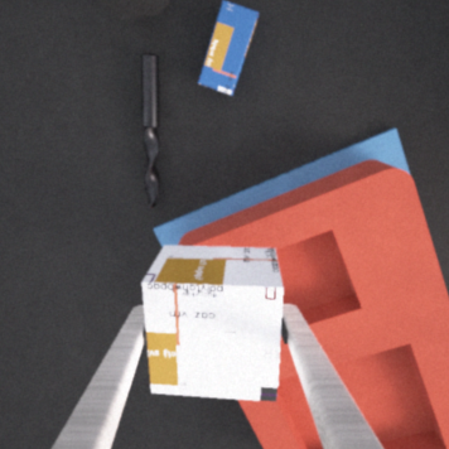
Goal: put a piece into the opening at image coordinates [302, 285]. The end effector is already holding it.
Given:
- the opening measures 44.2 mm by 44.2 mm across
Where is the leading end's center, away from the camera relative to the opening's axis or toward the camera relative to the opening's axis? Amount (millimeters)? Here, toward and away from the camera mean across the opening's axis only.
Toward, 15.4 mm
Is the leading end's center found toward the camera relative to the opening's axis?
Yes
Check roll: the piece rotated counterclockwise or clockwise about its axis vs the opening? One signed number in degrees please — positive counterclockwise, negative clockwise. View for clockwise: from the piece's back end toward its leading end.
-24
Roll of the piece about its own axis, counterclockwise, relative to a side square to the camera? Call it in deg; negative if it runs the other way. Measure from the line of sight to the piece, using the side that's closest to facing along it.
8
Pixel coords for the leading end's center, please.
[219, 295]
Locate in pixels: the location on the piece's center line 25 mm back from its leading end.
[213, 335]
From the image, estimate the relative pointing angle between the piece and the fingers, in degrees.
6°
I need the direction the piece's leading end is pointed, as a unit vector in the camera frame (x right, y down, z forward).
[0.10, -0.30, 0.95]
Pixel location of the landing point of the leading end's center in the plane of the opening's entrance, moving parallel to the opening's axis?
[223, 262]
